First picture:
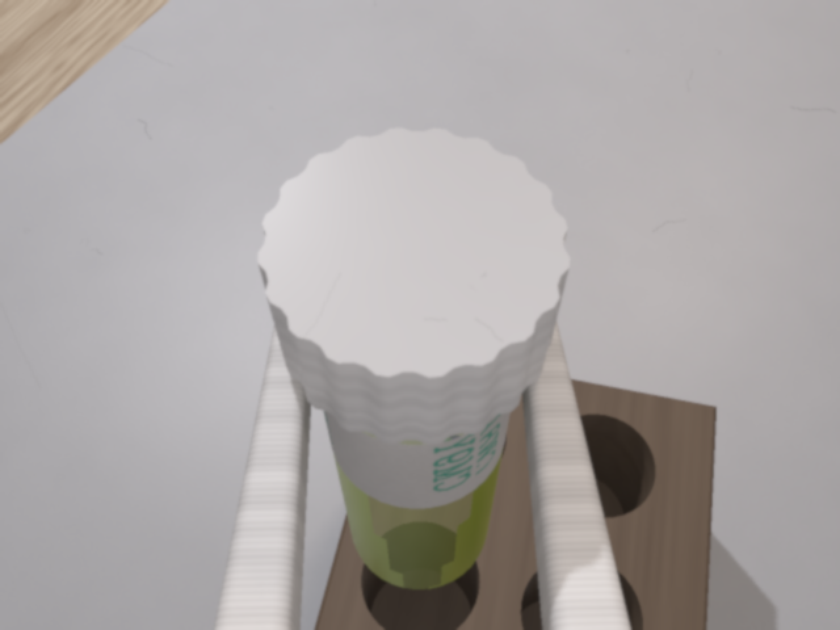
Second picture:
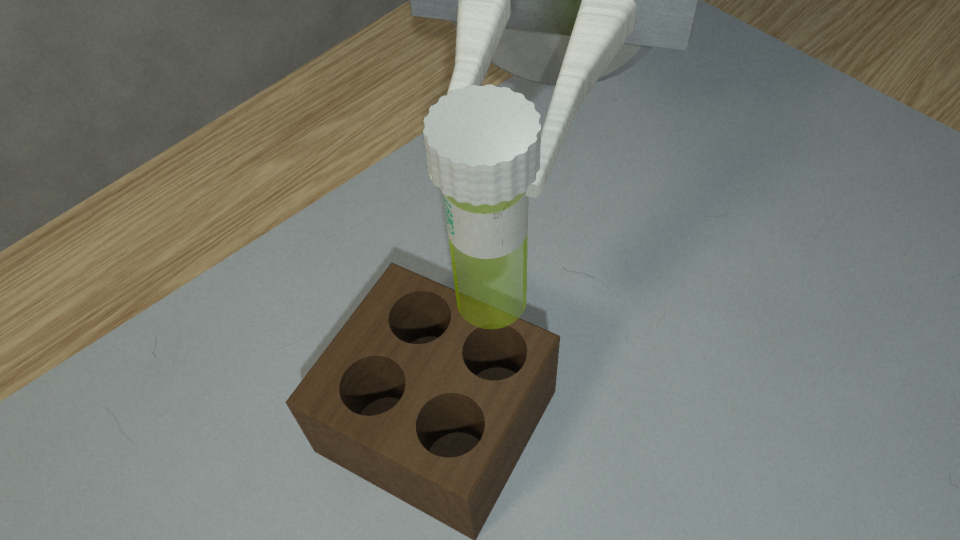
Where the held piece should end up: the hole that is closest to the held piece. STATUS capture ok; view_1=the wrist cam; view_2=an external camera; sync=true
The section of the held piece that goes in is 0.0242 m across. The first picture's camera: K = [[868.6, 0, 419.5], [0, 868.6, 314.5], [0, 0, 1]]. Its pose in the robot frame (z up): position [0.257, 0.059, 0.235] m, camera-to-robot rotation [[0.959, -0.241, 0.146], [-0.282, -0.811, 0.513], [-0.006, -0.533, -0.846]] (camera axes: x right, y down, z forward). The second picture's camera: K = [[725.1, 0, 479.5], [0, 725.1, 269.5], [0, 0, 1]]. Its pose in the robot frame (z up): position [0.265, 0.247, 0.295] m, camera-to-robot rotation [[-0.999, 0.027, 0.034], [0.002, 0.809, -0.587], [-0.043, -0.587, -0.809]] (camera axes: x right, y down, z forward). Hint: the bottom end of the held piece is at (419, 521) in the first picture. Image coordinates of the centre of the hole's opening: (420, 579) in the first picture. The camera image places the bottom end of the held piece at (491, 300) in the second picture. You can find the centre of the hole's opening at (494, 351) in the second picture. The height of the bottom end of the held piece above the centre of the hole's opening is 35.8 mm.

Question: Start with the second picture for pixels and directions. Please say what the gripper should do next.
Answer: It's lined up and straight, so guide it straight in.
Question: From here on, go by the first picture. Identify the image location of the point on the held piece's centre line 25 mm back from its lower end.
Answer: (418, 467)
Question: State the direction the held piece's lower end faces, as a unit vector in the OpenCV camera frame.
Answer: [0.01, 0.53, 0.85]
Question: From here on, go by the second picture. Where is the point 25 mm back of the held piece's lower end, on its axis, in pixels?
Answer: (489, 257)
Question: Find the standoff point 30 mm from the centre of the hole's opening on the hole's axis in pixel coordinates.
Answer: (492, 309)
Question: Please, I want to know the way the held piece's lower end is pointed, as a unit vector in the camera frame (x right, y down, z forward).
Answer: [0.04, 0.59, 0.81]
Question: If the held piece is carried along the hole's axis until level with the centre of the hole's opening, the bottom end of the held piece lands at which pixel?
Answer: (494, 352)
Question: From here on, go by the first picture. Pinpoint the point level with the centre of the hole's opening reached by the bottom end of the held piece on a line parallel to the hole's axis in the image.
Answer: (420, 577)
